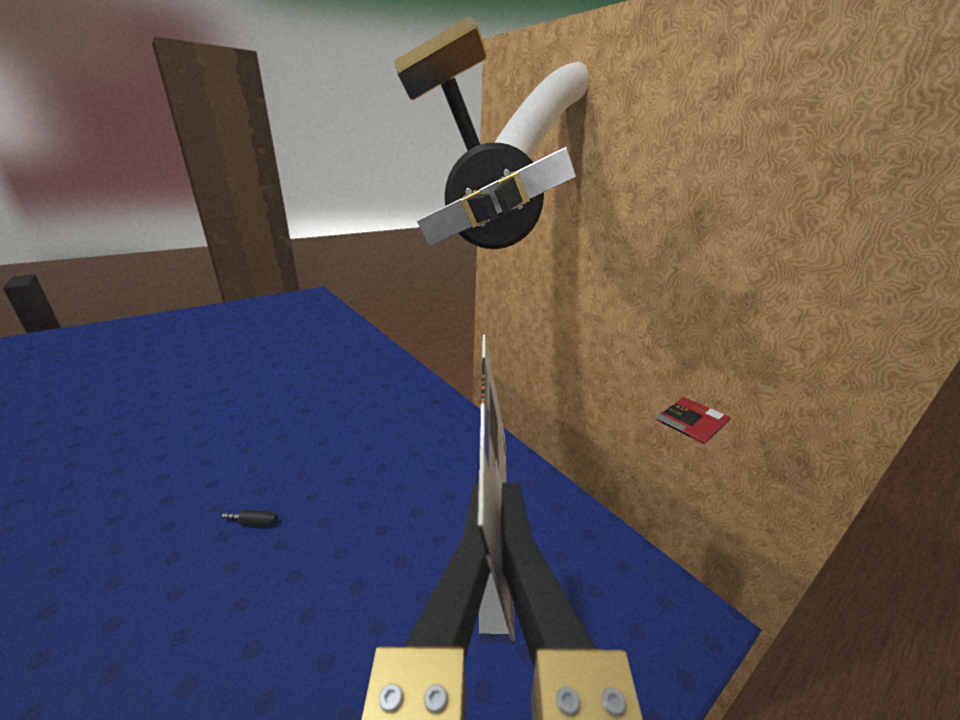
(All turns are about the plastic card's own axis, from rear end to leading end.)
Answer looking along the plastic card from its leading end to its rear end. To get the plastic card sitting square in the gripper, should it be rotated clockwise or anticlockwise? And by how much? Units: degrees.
anticlockwise, 9°
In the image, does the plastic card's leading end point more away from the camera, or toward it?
away
